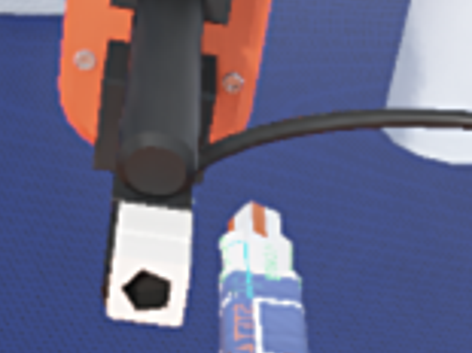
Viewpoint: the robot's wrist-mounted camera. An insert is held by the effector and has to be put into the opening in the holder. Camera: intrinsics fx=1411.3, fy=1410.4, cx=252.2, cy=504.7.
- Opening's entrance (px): (147, 291)
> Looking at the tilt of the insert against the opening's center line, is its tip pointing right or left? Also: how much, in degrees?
Left, 2 deg
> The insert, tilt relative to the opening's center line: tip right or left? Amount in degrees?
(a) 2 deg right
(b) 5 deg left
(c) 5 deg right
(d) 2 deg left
d
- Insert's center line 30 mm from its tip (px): (263, 337)
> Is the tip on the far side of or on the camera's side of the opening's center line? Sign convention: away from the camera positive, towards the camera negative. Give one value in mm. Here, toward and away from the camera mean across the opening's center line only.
-20
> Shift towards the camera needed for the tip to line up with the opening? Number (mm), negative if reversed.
-20
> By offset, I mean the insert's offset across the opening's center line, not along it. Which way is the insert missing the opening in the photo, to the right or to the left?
It's missing it to the right.
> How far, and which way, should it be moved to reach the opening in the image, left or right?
16 mm left
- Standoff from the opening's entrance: 11 mm
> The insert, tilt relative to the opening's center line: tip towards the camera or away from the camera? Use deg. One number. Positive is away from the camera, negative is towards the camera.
+1
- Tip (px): (254, 223)
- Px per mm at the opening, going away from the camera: 5.1
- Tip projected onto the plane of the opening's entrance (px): (254, 187)
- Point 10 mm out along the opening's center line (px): (144, 326)
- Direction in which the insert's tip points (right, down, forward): [-0.04, -0.66, 0.75]
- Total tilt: 2 deg
